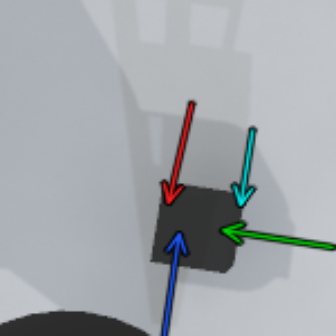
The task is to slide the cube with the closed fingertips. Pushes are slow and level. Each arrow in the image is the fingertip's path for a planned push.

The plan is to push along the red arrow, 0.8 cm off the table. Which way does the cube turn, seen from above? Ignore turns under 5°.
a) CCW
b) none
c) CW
a
